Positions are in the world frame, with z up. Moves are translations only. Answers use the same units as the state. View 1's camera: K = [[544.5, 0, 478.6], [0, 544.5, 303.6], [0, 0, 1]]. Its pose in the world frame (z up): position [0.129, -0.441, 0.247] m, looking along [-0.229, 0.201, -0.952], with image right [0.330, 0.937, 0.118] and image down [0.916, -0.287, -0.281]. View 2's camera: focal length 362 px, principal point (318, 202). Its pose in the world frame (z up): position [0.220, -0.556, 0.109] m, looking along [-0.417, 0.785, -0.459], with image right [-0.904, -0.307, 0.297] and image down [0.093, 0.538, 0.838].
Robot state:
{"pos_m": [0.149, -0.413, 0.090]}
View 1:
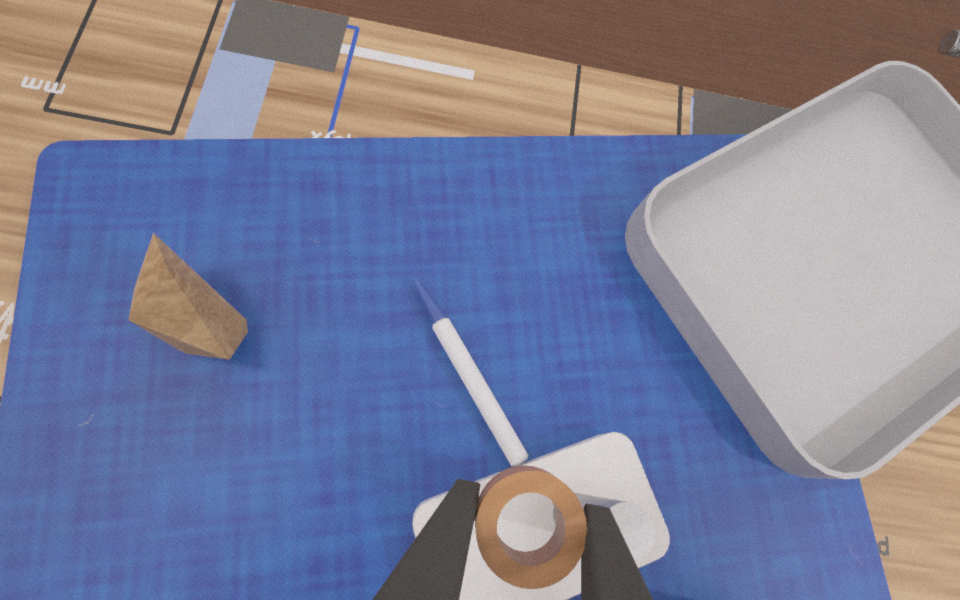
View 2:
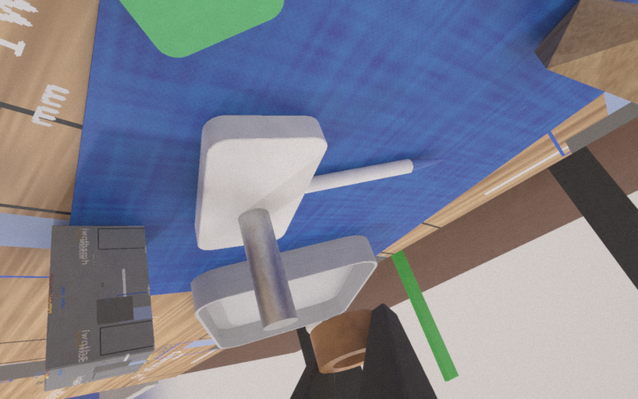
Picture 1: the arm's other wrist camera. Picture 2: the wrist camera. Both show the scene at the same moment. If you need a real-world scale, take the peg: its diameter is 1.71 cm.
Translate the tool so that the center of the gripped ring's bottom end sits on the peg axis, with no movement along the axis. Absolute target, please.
[0.165, -0.382, 0.090]
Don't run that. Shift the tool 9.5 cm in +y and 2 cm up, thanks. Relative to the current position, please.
[0.000, 0.095, 0.020]
